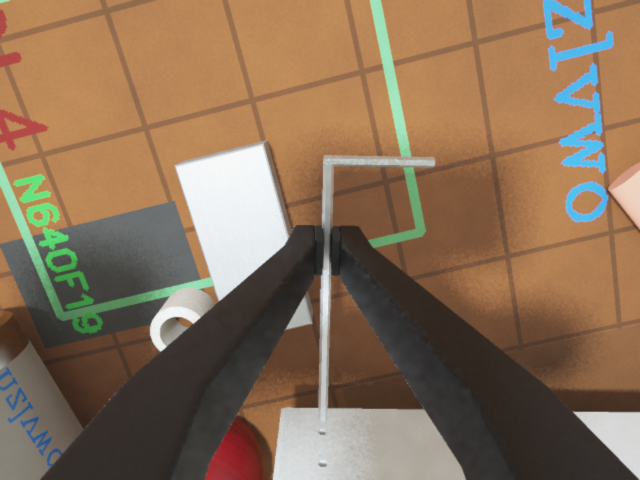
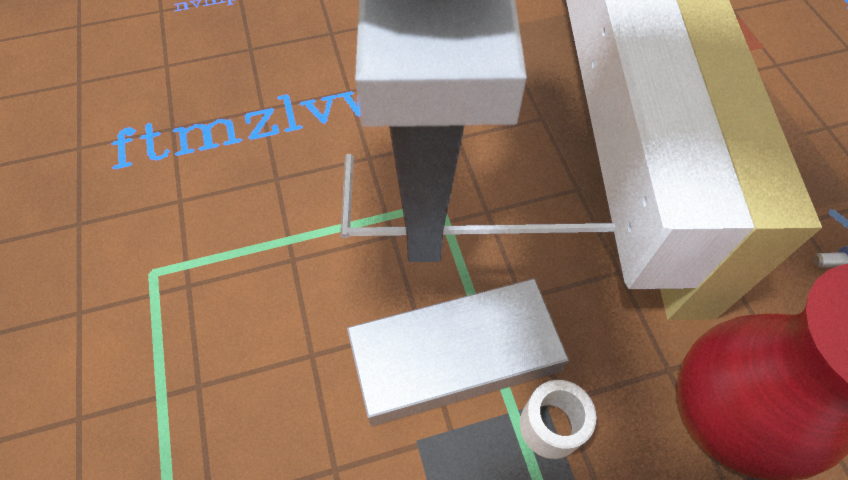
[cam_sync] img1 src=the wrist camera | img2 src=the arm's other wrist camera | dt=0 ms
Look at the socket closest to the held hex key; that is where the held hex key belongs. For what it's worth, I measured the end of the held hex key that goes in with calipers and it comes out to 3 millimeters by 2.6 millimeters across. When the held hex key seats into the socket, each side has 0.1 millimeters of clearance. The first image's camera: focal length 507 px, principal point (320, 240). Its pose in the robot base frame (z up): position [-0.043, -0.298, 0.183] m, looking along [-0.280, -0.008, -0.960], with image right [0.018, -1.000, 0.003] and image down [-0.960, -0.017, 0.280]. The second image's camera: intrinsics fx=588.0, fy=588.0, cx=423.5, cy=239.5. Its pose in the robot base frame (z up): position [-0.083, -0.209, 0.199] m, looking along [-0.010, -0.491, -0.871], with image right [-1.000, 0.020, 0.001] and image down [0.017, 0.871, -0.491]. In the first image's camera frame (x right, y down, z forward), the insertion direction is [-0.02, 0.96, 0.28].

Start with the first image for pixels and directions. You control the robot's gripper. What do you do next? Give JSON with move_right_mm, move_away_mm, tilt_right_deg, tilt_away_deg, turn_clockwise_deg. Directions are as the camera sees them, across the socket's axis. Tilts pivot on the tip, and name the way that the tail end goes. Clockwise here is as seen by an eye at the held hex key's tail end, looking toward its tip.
{"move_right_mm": 0.0, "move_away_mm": 0.0, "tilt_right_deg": 0, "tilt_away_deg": 0, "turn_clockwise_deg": 0}
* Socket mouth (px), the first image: (322, 432)
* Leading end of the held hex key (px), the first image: (322, 419)
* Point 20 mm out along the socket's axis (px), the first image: (323, 378)
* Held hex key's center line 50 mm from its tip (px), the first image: (326, 274)
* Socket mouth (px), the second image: (629, 227)
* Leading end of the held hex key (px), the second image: (614, 227)
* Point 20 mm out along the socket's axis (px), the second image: (565, 228)
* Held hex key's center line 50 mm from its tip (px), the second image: (454, 230)
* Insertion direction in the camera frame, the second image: [1.00, -0.02, 0.01]
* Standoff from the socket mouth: 5 mm
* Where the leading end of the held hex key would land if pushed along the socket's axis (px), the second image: (629, 227)
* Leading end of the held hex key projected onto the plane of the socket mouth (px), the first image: (322, 432)
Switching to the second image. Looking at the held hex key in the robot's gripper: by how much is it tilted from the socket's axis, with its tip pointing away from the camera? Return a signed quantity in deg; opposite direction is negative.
0
